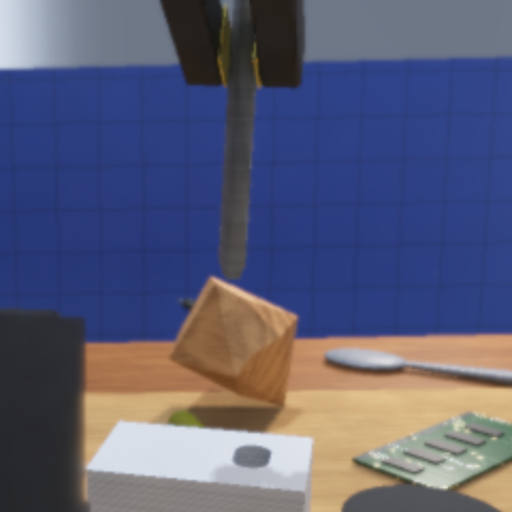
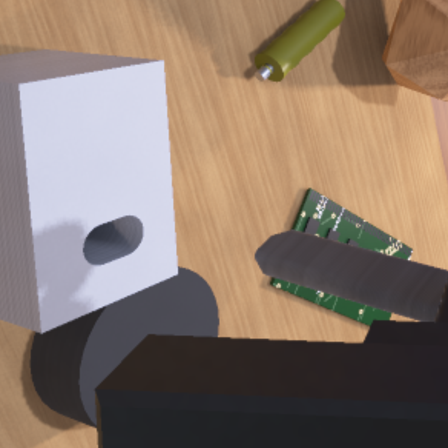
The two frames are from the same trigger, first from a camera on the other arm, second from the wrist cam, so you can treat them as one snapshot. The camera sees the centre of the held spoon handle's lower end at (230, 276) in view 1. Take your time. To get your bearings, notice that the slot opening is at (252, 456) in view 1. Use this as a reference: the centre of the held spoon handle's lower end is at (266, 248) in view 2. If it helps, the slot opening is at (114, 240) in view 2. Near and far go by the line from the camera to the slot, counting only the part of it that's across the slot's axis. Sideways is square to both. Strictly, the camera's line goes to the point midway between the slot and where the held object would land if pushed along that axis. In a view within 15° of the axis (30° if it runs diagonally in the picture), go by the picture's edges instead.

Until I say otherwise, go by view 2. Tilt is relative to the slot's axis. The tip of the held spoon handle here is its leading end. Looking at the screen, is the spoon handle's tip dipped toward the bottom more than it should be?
No
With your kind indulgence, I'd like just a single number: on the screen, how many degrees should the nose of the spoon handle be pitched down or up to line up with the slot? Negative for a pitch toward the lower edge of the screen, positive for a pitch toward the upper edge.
-2.4°
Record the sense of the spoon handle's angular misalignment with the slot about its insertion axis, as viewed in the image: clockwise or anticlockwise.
anticlockwise
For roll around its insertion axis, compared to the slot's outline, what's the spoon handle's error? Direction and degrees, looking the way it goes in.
Counterclockwise 22.1°
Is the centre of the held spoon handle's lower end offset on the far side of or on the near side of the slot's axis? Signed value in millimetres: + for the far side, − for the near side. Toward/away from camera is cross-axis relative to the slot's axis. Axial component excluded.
-2.8
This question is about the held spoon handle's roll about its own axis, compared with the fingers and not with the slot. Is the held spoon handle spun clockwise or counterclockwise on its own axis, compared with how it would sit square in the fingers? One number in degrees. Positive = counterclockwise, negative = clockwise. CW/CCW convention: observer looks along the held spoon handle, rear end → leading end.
21.8
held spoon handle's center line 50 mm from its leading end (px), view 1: (241, 82)
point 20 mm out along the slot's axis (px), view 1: (253, 385)
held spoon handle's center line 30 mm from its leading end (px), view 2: (378, 279)
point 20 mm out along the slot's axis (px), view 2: (172, 253)
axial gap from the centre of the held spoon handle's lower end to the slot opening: 49.3 mm
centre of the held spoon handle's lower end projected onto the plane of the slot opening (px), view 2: (113, 214)
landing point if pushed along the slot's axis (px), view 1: (228, 453)
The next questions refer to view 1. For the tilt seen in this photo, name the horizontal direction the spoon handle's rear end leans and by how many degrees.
Right, 2.4°
